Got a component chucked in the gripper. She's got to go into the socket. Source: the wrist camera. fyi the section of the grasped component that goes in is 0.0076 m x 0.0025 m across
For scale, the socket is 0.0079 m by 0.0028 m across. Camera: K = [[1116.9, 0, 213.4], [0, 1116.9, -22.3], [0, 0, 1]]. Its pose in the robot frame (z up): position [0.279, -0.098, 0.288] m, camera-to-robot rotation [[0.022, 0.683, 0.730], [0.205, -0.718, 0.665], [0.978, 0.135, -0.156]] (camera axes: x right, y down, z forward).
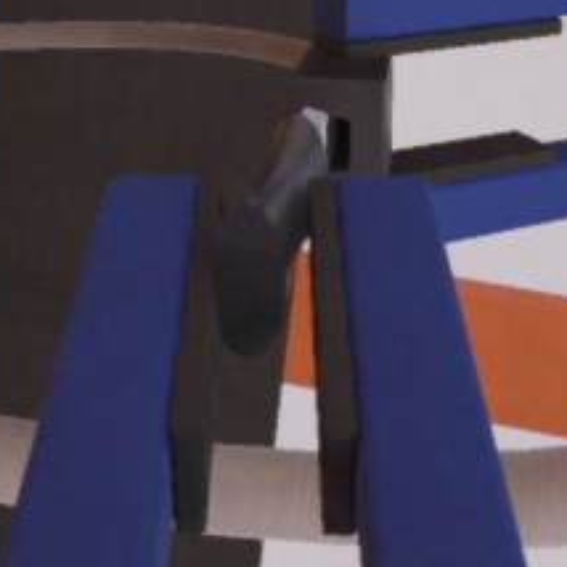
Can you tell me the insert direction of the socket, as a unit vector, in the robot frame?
[0.58, 0.81, 0.02]
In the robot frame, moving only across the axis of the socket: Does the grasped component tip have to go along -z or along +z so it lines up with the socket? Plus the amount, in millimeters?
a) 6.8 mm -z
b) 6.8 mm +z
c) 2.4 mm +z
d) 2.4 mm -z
c
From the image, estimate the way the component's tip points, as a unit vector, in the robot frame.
[0.58, 0.81, 0.06]
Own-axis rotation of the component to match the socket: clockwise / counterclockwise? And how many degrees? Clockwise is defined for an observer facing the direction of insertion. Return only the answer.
0 degrees
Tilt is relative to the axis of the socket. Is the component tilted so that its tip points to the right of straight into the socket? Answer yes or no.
yes
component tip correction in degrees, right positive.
-2
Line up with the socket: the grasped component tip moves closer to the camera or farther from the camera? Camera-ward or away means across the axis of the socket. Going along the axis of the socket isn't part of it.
Farther
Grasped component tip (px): (316, 136)
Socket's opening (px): (338, 144)
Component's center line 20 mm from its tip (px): (287, 196)
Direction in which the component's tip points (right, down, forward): [0.24, -0.17, 0.96]
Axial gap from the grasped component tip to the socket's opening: 5.5 mm
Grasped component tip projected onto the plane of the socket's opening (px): (321, 123)
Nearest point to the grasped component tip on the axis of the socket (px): (333, 159)
